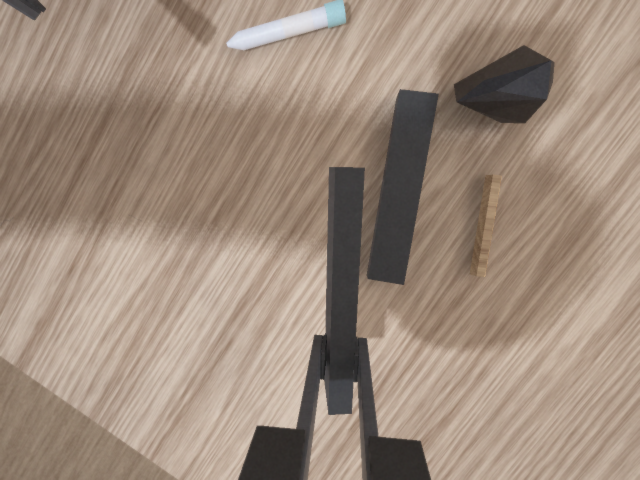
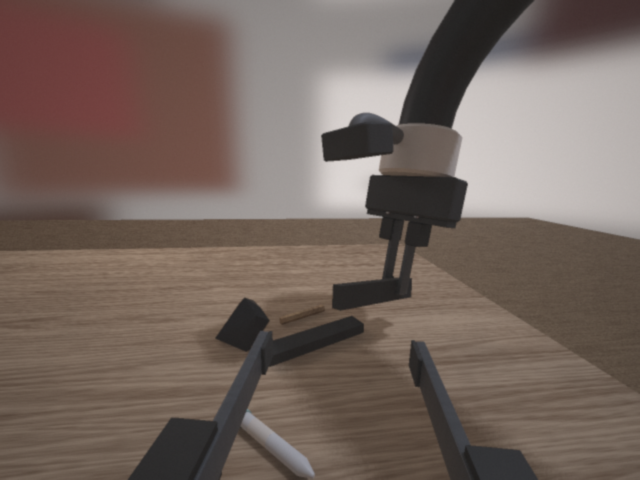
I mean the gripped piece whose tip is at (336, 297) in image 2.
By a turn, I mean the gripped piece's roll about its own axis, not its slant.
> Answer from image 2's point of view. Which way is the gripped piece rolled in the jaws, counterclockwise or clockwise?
Counterclockwise

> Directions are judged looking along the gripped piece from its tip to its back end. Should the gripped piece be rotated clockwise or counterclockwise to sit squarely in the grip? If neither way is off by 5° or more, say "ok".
Clockwise

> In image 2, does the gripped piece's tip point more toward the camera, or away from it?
Toward
